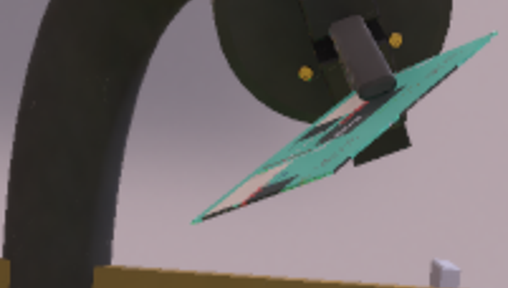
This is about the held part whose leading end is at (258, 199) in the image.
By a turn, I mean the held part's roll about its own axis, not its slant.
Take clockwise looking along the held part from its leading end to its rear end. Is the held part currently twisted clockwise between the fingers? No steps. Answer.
no
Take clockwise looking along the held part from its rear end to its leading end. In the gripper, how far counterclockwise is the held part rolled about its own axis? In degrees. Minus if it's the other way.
-12
